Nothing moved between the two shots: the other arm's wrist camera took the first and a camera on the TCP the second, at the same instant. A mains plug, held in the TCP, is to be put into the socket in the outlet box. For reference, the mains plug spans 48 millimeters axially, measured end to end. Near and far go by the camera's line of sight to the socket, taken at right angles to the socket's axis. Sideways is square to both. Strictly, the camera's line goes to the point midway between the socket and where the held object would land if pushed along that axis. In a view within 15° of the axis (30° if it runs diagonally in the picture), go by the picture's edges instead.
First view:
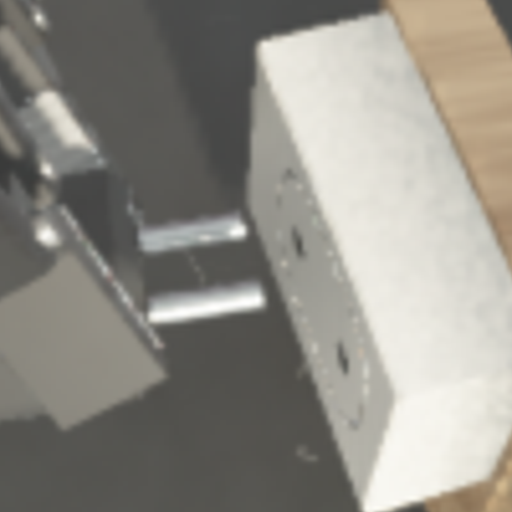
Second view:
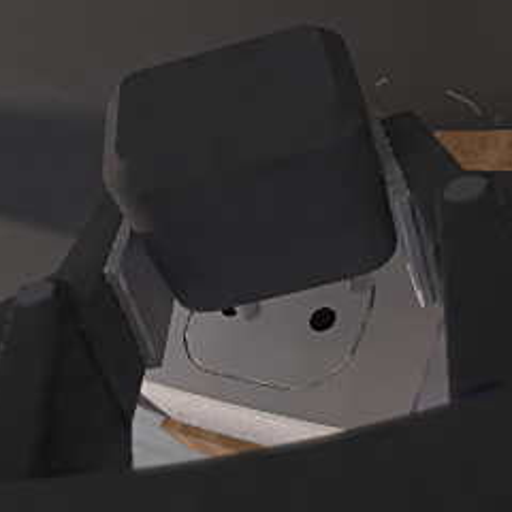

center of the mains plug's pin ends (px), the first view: (253, 258)
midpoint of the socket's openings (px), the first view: (320, 299)
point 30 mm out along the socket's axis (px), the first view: (112, 356)
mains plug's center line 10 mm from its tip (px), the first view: (183, 269)
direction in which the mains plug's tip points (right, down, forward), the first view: [0.99, -0.16, -0.03]
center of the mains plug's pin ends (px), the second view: (306, 298)
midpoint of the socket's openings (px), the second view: (275, 312)
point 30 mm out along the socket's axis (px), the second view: (198, 214)
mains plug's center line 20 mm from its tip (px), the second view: (276, 227)
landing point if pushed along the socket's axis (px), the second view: (320, 317)
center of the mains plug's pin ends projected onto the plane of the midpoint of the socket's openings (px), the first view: (298, 246)
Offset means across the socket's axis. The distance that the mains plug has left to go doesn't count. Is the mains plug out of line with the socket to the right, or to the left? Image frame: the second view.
right
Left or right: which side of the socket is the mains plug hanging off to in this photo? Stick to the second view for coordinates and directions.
right
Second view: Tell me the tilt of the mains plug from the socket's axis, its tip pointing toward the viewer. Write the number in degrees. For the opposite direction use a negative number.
-5
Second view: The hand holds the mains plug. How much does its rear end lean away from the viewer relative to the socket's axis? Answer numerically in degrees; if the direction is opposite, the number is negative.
-5
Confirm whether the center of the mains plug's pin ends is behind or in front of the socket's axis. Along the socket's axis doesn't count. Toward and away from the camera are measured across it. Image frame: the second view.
in front
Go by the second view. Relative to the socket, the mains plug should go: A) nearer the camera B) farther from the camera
B
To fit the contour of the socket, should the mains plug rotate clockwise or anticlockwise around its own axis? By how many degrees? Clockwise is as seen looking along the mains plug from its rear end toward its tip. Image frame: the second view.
30 deg clockwise
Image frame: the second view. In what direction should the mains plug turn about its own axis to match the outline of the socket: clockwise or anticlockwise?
clockwise
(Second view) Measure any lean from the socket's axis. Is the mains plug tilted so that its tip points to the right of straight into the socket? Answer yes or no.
no
